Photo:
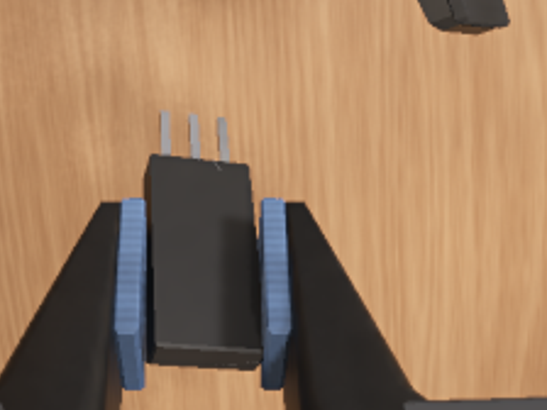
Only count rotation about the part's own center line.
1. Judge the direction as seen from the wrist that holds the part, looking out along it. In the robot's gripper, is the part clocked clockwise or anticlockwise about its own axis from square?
clockwise
